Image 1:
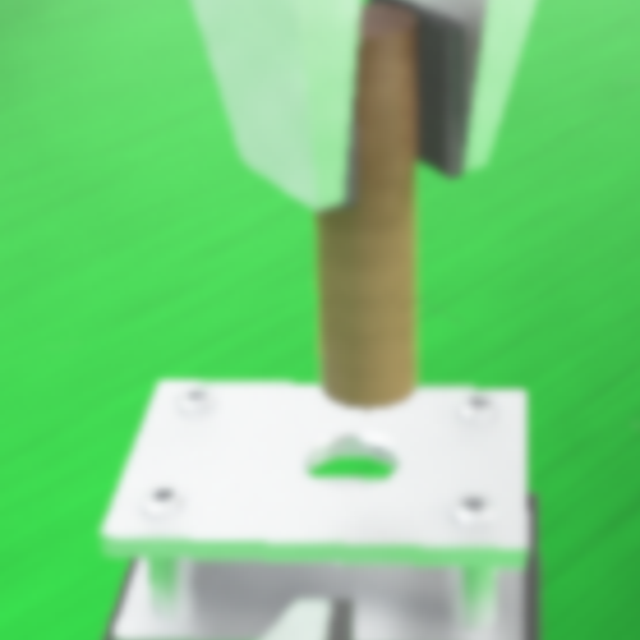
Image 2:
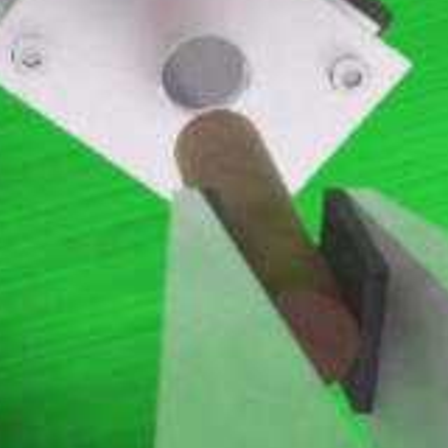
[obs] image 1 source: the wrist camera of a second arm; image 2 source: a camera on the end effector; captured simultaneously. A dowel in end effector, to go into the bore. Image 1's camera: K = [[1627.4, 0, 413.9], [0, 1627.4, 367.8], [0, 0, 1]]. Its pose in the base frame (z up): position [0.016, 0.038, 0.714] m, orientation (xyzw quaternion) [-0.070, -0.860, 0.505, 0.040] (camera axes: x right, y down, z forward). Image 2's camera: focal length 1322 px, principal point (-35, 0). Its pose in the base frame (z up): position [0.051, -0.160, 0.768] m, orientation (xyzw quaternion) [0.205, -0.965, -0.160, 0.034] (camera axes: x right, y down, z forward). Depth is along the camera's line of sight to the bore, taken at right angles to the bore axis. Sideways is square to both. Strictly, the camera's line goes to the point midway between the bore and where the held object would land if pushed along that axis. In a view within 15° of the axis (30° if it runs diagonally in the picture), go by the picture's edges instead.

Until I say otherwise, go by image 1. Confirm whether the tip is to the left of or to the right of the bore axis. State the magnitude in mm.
2.1 mm right

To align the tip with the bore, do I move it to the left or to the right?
Left

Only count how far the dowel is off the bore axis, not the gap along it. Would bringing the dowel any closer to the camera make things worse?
Yes
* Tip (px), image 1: (368, 386)
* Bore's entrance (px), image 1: (351, 460)
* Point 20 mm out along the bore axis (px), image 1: (347, 300)
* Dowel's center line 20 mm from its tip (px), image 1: (365, 213)
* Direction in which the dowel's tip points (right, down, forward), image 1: [0.00, 0.87, 0.49]
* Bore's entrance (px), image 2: (204, 77)
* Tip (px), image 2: (218, 150)
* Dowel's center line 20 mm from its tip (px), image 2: (253, 234)
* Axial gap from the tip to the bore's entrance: 11.7 mm
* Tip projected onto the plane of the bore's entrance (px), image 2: (201, 109)
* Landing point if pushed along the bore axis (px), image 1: (370, 478)

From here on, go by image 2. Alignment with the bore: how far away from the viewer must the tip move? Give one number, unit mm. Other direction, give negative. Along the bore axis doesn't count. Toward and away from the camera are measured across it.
-3.9
